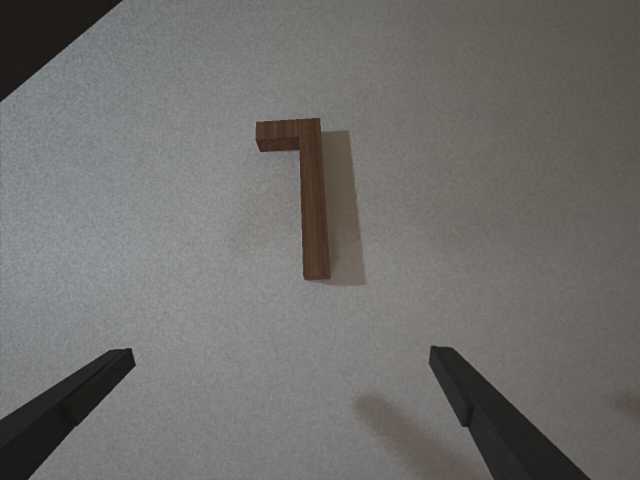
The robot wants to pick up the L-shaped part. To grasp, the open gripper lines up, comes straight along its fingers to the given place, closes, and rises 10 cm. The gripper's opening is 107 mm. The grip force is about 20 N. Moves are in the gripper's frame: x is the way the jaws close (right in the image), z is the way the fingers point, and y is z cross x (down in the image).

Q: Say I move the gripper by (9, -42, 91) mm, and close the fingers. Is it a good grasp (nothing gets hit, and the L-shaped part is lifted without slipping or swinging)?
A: Yes

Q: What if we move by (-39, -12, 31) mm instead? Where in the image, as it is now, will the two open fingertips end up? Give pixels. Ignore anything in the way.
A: (94, 289) and (320, 286)

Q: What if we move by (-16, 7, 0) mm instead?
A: (97, 371) and (384, 369)

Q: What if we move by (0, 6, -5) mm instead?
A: (128, 379) and (432, 378)

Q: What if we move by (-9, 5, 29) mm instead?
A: (162, 322) and (384, 320)
